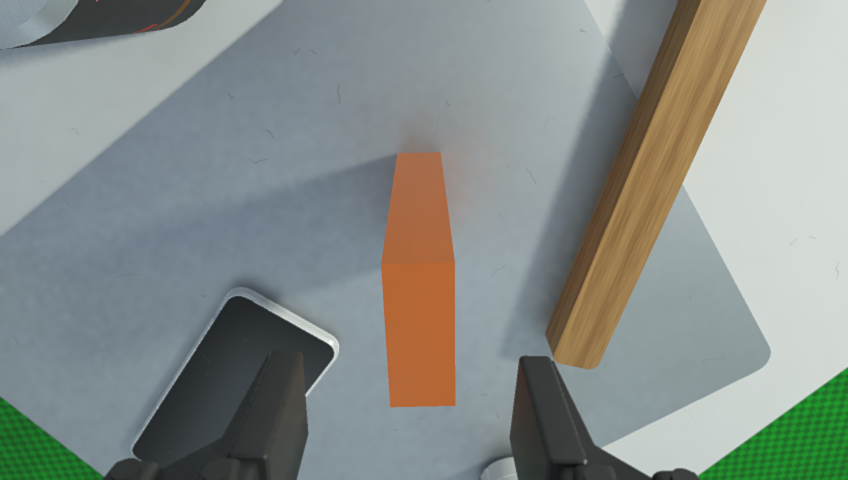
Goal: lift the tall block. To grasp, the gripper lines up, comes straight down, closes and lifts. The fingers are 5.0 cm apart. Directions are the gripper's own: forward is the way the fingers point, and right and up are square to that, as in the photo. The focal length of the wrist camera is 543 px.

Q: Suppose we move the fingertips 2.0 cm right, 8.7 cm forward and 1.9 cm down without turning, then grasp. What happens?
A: A finger hits the tall block on the way in.

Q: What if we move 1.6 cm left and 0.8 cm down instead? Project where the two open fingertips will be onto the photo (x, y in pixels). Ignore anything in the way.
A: (242, 419) and (445, 423)

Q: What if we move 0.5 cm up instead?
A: (304, 379) and (515, 383)
